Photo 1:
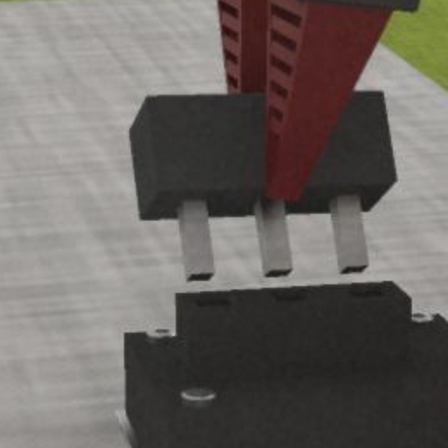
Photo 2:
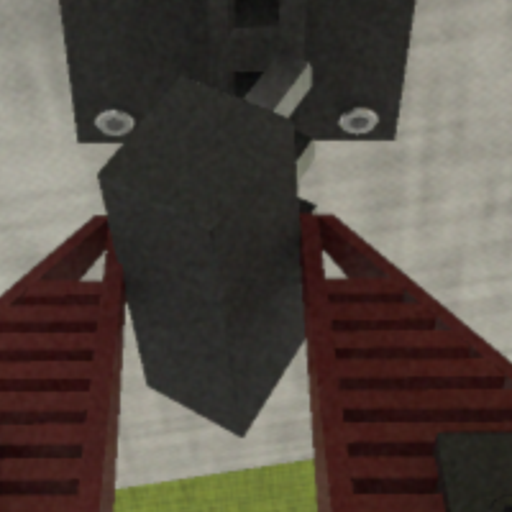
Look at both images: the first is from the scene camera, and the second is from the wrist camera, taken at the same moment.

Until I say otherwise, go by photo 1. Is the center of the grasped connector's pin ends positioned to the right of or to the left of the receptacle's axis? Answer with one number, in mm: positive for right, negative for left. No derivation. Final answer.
-2
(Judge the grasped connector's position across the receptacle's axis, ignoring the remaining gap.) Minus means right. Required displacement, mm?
-2 mm
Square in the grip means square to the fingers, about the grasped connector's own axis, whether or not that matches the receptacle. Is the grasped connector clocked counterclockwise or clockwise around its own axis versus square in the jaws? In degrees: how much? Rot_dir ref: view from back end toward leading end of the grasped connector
6 degrees counterclockwise
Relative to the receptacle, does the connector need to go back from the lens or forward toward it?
Back from the lens, 6 mm.
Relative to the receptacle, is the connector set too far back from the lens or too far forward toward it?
Too far forward toward the lens, 6 mm.
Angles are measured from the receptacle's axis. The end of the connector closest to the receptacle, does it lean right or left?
It leans right.
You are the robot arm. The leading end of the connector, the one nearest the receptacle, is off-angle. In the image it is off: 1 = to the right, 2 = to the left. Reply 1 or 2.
1
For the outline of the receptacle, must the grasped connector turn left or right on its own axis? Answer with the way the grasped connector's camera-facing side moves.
Left
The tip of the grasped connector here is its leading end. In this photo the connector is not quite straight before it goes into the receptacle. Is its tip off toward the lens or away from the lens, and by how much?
Toward the lens, 31°
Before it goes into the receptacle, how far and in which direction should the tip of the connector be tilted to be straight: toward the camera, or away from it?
31° away from the camera
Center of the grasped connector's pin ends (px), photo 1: (278,273)
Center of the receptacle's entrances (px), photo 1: (292,295)
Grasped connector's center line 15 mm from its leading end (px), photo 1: (264,178)
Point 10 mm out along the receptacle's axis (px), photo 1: (293,231)
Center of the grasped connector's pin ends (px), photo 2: (300,142)
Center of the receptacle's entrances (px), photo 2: (255,90)
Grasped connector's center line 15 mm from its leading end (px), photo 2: (232,237)
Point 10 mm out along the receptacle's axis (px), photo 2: (258,158)
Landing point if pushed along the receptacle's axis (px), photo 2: (298,109)
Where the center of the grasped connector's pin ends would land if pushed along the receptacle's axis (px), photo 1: (278,305)
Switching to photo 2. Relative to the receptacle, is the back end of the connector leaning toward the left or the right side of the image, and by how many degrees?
Toward the left side, 32 degrees
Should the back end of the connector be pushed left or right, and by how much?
Right, 32°
